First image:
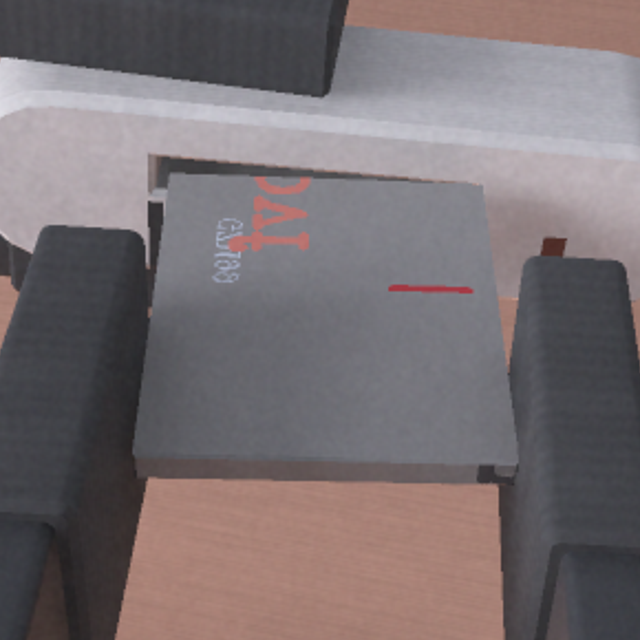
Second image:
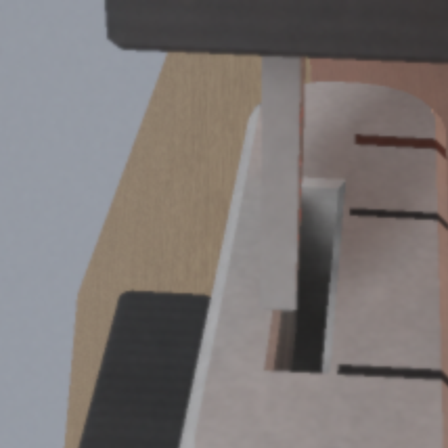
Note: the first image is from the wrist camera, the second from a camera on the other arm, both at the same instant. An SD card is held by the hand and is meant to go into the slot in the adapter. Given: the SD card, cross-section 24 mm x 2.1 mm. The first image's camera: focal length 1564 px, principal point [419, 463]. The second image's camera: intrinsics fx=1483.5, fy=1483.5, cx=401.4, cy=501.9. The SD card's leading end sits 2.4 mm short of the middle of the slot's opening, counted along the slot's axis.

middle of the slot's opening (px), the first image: [312, 190]
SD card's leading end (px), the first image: [326, 188]
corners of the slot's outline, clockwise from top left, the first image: [154, 159], [470, 188], [466, 219], [154, 191]
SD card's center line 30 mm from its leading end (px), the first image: [327, 450]
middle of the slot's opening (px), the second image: [309, 265]
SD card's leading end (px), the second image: [284, 223]
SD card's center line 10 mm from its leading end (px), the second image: [286, 77]
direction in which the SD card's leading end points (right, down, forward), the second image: [-0.06, 0.81, 0.59]
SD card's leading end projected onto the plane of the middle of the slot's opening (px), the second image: [283, 255]
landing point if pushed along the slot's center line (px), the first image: [328, 172]

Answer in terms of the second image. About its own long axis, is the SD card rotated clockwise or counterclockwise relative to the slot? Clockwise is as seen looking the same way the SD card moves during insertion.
counterclockwise

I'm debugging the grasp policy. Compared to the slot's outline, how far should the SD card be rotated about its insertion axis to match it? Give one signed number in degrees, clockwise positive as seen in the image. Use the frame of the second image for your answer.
2.3°

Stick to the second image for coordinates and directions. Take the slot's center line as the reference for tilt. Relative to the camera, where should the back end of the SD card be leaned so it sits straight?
Toward the camera

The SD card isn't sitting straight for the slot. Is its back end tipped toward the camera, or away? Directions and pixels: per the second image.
Away

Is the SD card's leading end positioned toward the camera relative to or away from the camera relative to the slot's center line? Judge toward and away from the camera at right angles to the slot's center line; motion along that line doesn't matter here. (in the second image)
away

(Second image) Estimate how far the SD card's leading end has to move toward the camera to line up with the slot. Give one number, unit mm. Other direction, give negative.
1
